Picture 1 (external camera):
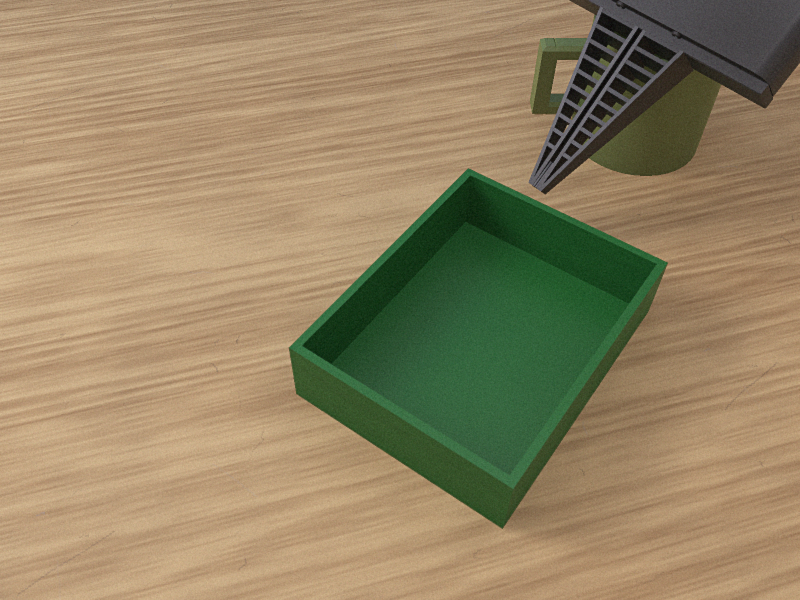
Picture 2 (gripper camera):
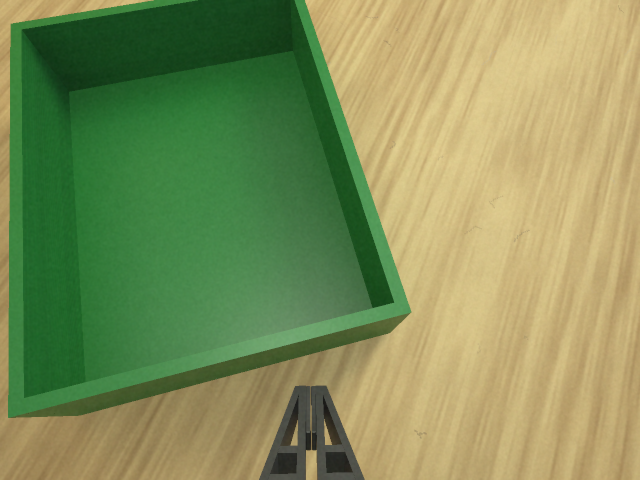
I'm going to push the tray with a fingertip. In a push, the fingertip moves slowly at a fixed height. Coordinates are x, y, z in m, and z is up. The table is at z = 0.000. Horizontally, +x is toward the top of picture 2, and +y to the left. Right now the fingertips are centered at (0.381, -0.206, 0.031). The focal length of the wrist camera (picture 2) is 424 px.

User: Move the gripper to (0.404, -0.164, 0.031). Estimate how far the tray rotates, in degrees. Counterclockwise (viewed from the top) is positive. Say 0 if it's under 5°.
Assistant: -14

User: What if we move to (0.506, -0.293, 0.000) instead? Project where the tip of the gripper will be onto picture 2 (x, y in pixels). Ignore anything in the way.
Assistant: (500, 110)

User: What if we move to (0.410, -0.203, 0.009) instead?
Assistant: (302, 310)
